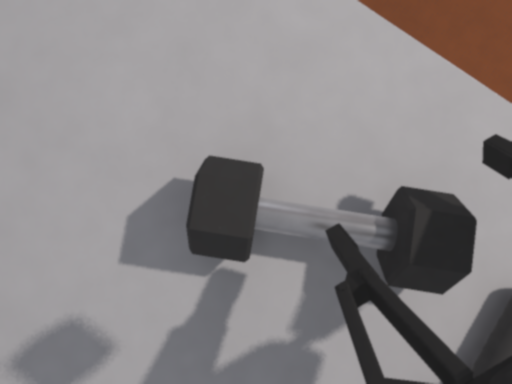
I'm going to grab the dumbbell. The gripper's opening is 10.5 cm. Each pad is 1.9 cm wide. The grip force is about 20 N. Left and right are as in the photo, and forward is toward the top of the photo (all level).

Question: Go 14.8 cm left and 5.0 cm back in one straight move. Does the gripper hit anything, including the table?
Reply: No
